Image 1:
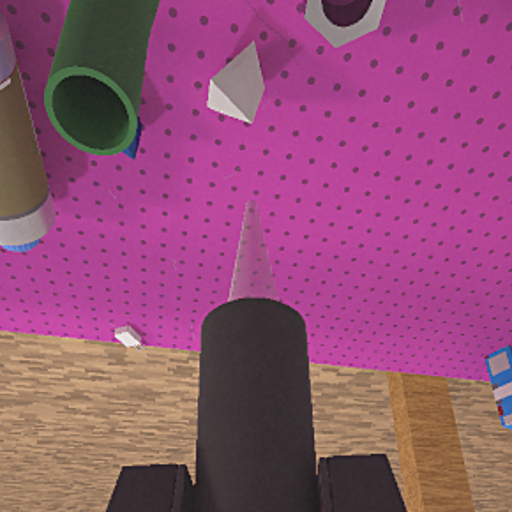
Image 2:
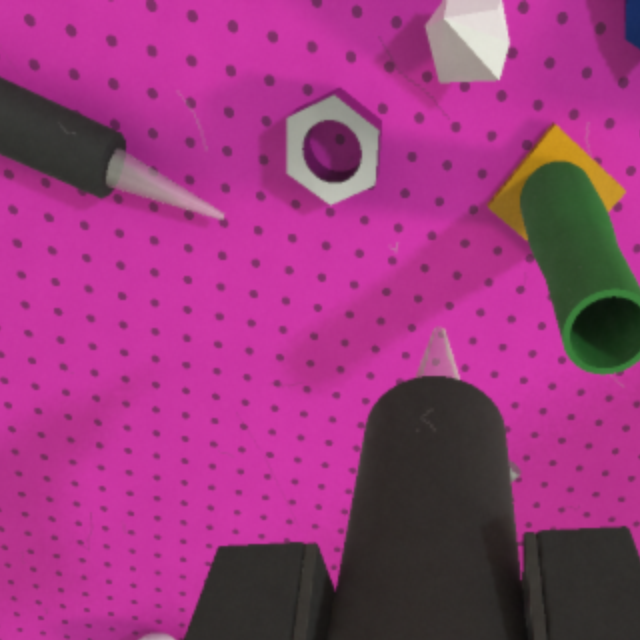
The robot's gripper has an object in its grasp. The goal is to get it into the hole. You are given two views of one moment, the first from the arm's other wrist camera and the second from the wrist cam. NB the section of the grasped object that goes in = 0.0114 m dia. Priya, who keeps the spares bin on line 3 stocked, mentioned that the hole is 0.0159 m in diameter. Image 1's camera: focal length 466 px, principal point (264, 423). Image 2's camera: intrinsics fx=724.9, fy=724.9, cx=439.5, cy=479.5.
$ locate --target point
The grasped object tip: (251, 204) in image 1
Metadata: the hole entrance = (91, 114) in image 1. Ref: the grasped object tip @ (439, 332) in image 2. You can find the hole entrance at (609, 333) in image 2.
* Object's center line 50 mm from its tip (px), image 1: (255, 409)
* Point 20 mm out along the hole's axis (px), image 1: (78, 178)
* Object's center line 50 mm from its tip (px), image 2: (432, 510)
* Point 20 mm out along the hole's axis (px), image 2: (627, 381)
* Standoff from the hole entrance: 17.9 mm
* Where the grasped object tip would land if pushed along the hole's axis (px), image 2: (440, 292)
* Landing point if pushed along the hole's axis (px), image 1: (250, 149)
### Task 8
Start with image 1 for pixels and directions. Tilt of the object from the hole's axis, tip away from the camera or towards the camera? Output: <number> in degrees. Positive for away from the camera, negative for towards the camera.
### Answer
0
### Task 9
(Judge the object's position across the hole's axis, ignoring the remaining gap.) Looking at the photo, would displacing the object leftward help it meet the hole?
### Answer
Yes
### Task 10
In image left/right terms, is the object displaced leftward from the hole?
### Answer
No
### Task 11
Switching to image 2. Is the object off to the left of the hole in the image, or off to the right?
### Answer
It's off to the left.
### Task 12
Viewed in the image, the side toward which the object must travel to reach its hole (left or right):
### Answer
Right
